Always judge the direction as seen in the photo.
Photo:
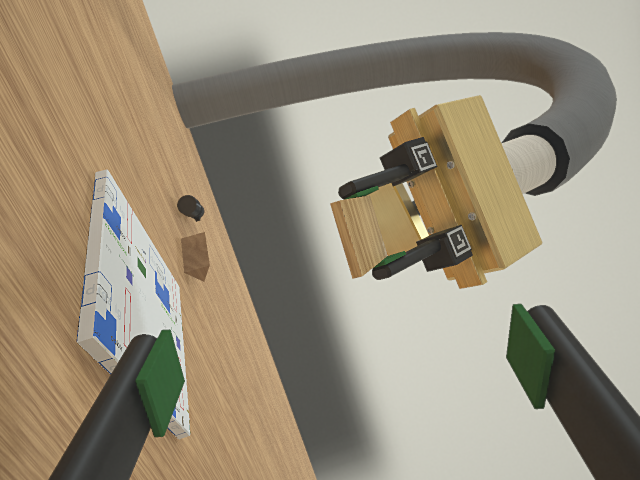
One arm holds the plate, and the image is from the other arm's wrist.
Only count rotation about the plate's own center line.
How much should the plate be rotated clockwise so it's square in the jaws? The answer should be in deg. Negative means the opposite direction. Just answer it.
-6.4
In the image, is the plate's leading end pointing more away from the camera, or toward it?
toward
